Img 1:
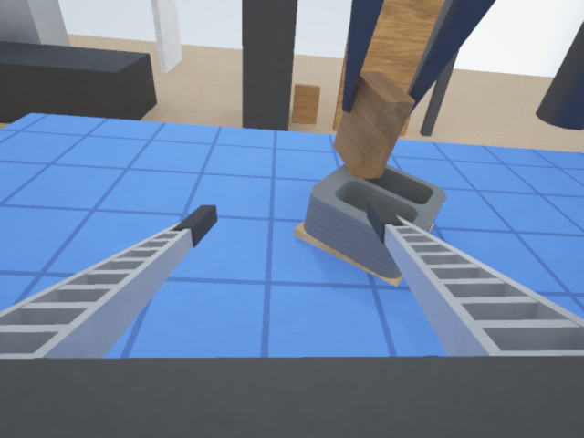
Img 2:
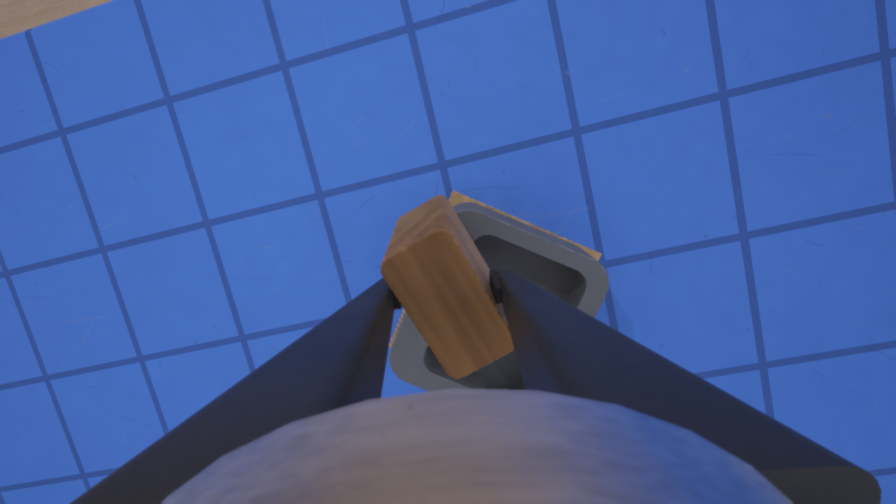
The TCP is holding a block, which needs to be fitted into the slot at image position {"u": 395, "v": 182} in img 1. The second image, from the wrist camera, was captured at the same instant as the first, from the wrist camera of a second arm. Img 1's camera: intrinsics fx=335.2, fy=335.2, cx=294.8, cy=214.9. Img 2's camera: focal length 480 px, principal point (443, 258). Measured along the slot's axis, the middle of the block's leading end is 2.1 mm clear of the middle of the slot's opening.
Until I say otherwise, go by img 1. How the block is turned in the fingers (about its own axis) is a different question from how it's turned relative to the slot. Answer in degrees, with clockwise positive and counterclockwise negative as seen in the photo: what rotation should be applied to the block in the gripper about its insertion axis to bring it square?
+27°
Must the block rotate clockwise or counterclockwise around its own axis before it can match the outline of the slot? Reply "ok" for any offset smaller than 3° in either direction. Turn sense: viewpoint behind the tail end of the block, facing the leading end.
Counterclockwise
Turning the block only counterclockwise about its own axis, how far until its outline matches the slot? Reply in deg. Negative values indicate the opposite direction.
+37
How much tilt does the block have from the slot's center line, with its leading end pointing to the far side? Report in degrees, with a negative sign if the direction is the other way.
+4
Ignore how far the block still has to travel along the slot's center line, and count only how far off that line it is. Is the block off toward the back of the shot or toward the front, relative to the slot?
Toward the back
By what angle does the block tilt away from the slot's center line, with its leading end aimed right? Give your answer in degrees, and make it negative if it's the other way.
-4
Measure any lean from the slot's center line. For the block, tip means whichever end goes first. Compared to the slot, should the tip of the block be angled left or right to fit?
Right.
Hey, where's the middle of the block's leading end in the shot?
(355, 160)
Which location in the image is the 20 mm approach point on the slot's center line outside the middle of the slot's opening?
(406, 155)
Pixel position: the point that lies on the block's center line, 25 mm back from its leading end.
(367, 128)
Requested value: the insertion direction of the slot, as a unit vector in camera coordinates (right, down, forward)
[-0.16, 0.78, 0.61]
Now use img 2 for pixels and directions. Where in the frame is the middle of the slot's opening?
(520, 285)
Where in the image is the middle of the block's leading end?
(446, 252)
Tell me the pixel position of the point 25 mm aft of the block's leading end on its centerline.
(447, 273)
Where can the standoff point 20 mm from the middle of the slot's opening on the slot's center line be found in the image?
(527, 301)
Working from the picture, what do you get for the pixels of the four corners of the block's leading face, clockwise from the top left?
(392, 220), (443, 191), (497, 282), (448, 308)
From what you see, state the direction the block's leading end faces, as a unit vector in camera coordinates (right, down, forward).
[-0.01, -0.29, 0.96]
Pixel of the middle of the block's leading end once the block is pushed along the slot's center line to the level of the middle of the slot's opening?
(446, 251)
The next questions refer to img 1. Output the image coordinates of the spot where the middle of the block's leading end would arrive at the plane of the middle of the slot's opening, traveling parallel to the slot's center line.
(355, 163)
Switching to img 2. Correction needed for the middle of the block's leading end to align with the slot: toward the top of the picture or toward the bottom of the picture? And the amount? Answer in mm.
Down, 13.4 mm
